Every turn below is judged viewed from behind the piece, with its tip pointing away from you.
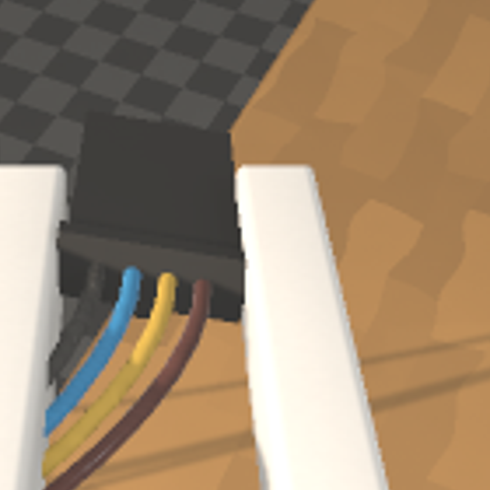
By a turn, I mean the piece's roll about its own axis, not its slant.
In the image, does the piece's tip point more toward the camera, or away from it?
away
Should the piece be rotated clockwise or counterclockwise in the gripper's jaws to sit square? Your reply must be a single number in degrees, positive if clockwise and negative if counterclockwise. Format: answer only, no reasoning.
-9.7
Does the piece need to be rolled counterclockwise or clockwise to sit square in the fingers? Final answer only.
counterclockwise
